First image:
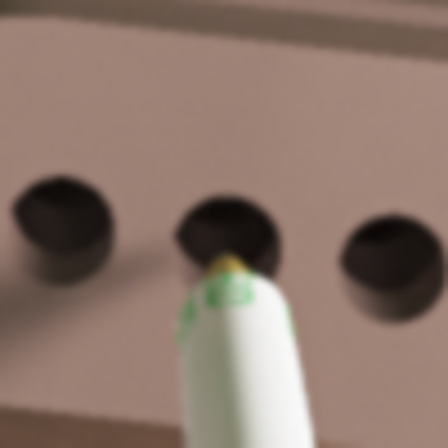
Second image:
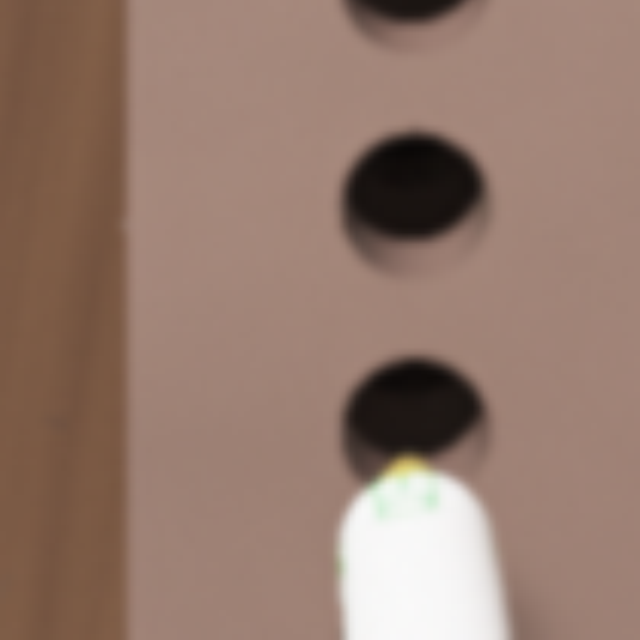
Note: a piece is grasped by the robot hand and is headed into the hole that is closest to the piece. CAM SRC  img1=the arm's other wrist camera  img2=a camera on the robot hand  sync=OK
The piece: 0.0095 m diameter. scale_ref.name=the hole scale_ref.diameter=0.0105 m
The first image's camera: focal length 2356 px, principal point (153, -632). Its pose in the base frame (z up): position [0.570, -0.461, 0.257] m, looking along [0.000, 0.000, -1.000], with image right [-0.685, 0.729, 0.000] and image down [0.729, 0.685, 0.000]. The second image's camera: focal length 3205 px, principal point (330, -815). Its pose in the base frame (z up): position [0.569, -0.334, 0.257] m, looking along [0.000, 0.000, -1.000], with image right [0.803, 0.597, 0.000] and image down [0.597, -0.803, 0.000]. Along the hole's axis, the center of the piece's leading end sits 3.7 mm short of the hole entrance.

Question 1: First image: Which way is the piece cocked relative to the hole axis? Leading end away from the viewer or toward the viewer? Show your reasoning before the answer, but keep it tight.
Leading end at (223, 256)
30 mm back along its center line: (243, 409)
If it were straight, that would be at (234, 399)
The difference has a component of 10.3 px away from the viewer
At about 12.63 px/mm, that's 10.3 / 12.63 = 0.8 mm
Its tail end leans asin(0.8 / 30) = 2° that way, so its leading end points toward the viewer
So: Toward
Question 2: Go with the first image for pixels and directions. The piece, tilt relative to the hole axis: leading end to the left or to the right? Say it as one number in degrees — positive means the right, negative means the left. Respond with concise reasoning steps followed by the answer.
Leading end at (223, 256)
30 mm back along its center line: (243, 409)
If it were straight, that would be at (234, 399)
The difference has a component of 7.8 px to the right
At about 12.63 px/mm, that's 7.8 / 12.63 = 0.6 mm
Its tail end leans asin(0.6 / 30) = 1° that way, so its leading end points to the left
So: -1
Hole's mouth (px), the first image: (227, 250)
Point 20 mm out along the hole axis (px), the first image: (234, 338)
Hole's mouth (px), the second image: (415, 431)
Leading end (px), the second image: (406, 461)
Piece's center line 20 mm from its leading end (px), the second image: (421, 582)
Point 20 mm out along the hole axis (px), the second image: (424, 556)
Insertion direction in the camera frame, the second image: [0.00, 0.00, 1.00]
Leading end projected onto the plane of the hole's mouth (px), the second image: (405, 439)
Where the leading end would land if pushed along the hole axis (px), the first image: (222, 242)
